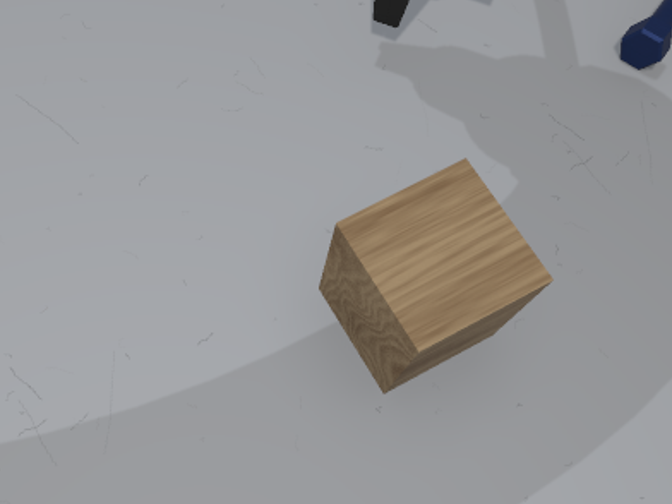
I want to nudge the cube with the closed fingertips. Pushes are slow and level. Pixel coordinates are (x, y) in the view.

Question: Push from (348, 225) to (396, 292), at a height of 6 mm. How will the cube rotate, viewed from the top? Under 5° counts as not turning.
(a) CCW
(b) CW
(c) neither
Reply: c
